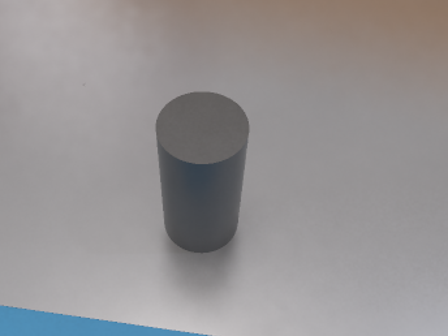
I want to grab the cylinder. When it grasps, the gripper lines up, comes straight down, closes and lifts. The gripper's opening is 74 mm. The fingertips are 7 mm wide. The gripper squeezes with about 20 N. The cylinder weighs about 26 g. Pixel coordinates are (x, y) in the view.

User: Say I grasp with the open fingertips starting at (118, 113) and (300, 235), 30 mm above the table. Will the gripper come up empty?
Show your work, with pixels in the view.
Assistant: Way in: clear.
The fingers overlap it by 22 mm from their tips.
Width at the pads: 26 mm
Once gripped, the pads press on it head-on.
Weight: about 26 g
Center of mass: (201, 178), 1 mm horizontally from the middle of where it's gripped
The pads can hold that.
Answer: No
